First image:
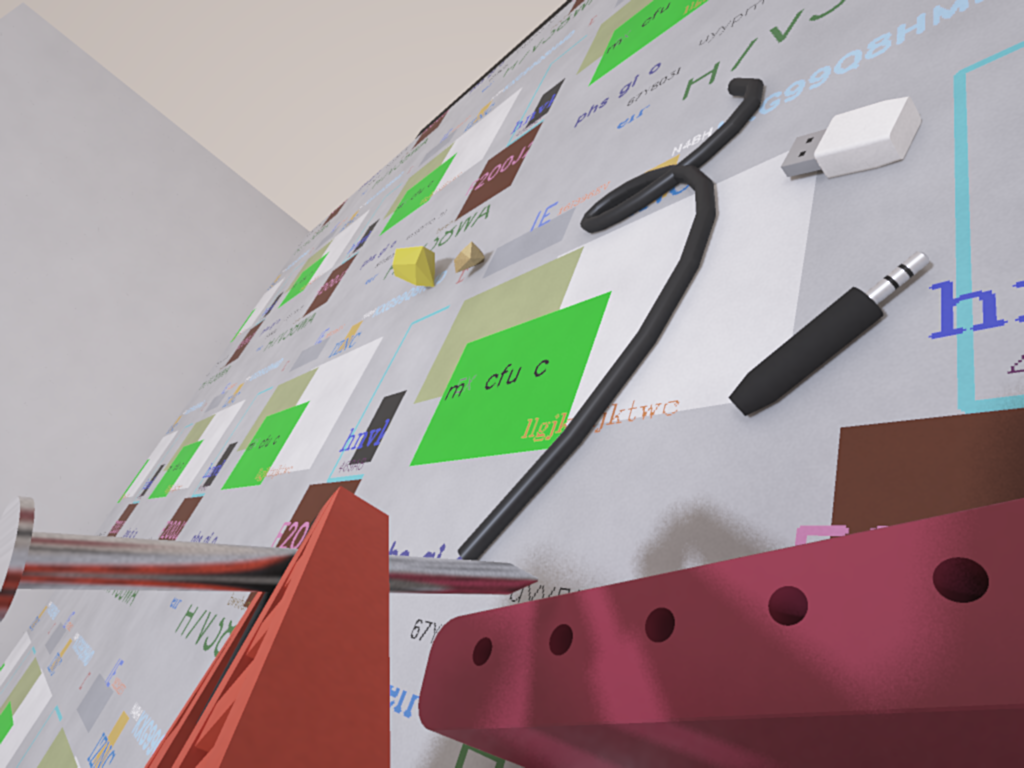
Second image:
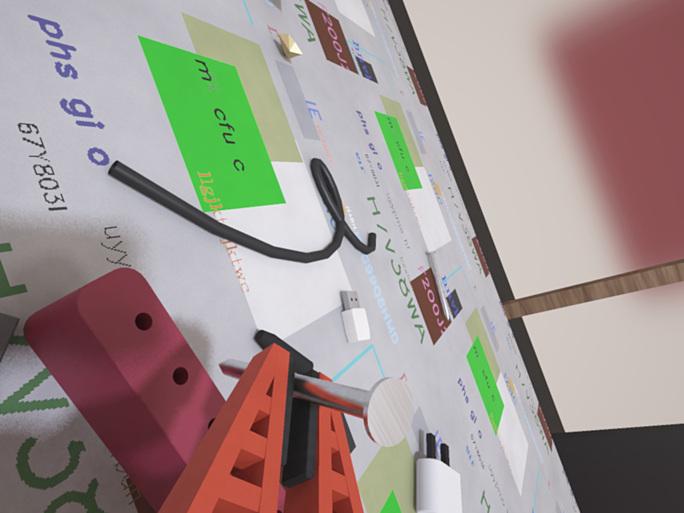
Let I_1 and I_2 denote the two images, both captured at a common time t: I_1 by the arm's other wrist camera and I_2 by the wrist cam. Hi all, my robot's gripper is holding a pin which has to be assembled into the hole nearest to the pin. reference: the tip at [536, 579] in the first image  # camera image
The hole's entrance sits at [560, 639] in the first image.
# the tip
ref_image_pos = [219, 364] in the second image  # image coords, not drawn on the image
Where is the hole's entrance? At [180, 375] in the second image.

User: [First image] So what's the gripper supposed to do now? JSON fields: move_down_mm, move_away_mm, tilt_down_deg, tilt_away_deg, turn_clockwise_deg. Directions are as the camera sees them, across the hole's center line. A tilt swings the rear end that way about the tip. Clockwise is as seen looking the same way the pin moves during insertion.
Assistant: {"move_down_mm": 6.2, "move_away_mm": -0.6, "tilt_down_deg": -18, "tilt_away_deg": 13, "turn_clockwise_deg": 0}
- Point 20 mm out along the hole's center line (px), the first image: [475, 591]
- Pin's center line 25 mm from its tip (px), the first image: [416, 575]
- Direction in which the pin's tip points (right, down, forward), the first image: [0.68, 0.25, 0.69]
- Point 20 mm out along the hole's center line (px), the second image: [226, 364]
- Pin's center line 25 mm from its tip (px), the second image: [259, 375]
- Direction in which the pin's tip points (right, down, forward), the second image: [-0.62, 0.10, 0.78]
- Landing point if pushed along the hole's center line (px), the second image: [198, 370]
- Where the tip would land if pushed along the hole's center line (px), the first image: [575, 603]
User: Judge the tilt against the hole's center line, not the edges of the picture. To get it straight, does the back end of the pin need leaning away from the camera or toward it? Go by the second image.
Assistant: Away from the camera
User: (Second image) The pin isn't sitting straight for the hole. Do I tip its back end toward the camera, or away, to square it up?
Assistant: Away
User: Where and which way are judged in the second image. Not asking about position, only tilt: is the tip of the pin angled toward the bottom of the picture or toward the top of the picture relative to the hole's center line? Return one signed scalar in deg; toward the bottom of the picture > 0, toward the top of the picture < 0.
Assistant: -11
